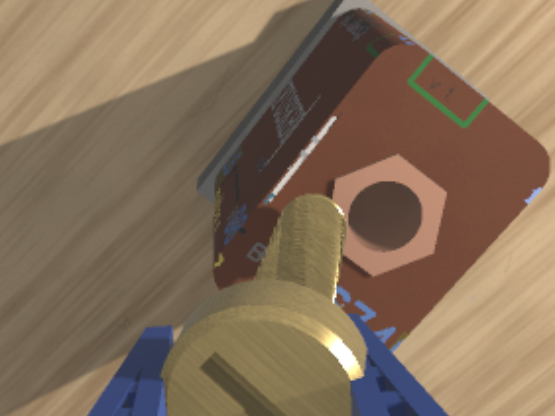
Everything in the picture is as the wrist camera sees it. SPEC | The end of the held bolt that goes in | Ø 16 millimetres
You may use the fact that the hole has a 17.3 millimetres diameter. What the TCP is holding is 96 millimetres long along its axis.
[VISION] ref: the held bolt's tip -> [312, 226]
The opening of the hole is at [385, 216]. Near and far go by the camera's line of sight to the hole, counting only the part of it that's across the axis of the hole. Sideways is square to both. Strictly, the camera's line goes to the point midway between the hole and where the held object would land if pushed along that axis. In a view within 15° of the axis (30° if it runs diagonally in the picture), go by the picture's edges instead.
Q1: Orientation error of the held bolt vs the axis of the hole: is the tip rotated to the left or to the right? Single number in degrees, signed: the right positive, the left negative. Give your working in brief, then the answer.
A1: Tip at [312, 226]
50 mm back along its center line: [291, 299]
If it were straight, that would be at [336, 309]
The difference has a component of 37.7 px to the left
At about 5.46 px/mm, that's 37.7 / 5.46 = 6.9 mm
Its rear end leans asin(6.9 / 50) = 8° that way, so its tip points to the right
So: 8
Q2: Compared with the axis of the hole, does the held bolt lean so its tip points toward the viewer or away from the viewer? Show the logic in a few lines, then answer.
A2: Tip at [312, 226]
50 mm back along its center line: [291, 299]
If it were straight, that would be at [336, 309]
The difference has a component of 23.8 px toward the viewer
At about 5.03 px/mm, that's 23.8 / 5.03 = 4.7 mm
Its rear end leans asin(4.7 / 50) = 5° that way, so its tip points away from the viewer
So: away
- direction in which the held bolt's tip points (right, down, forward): [0.20, -0.35, 0.92]
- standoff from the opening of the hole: 4.3 mm
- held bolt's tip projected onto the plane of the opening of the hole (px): [311, 220]
